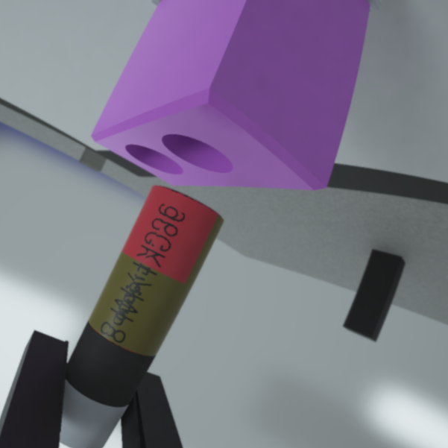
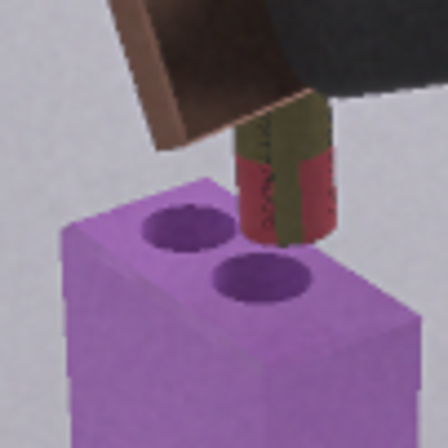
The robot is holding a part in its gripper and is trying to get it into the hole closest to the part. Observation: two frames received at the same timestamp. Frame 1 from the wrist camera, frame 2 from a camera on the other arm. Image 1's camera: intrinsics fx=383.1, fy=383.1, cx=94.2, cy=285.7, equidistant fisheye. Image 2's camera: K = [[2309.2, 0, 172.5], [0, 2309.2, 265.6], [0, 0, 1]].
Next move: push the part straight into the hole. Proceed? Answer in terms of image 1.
No. Tilt the part's back end 4° closer to the camera, pivoting on its leading end. Shift the part 2.1 mm left and 5.5 mm farther from the camera. Then guide it straight in.
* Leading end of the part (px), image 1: (189, 202)
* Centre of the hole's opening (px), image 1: (197, 154)
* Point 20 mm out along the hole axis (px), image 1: (157, 245)
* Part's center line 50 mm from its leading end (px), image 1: (73, 430)
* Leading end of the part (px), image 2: (288, 227)
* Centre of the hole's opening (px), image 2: (261, 277)
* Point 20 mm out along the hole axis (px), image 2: (260, 158)
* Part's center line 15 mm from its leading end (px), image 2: (282, 132)
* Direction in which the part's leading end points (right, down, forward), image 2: [0.08, 0.89, 0.44]
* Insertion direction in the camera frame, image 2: [0.03, 0.87, 0.50]
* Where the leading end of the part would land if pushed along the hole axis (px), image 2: (288, 292)
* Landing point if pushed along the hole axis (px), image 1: (211, 150)
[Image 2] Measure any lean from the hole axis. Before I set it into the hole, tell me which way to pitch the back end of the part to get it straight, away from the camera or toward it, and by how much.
Toward the camera by 3°
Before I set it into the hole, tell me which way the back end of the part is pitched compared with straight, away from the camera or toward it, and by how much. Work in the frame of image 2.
Away from the camera by 3°
